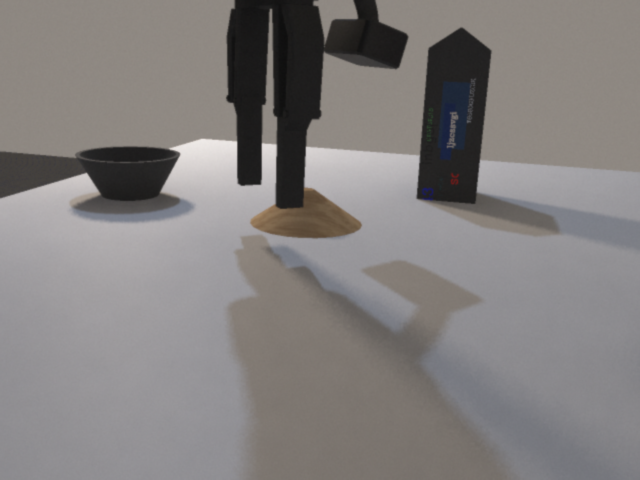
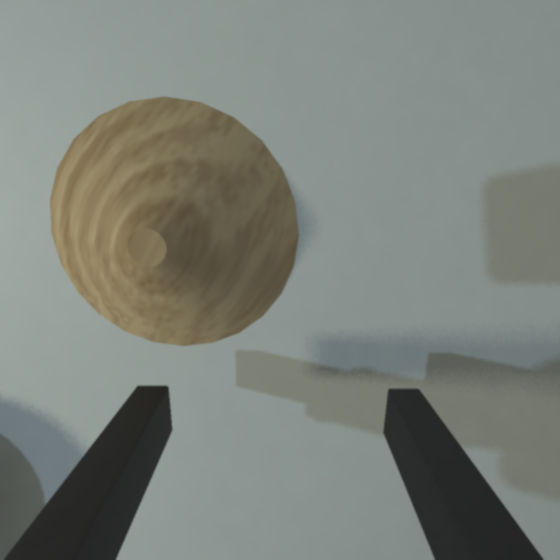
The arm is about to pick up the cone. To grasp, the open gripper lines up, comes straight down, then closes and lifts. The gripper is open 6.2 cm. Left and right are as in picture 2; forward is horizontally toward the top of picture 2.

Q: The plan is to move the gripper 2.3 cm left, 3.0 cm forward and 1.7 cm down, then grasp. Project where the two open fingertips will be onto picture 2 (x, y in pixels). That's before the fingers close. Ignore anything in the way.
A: (106, 293) and (305, 295)

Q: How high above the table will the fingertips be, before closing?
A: 1.5 cm

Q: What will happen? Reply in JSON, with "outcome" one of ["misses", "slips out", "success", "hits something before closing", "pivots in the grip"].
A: {"outcome": "slips out"}
